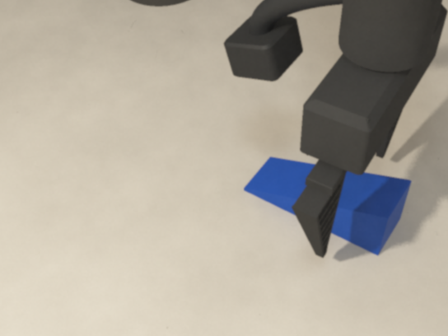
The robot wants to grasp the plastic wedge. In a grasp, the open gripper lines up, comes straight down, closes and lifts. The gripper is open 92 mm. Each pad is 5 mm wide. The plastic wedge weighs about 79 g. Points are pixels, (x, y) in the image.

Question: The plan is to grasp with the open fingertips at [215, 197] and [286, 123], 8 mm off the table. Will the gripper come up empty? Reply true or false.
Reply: true
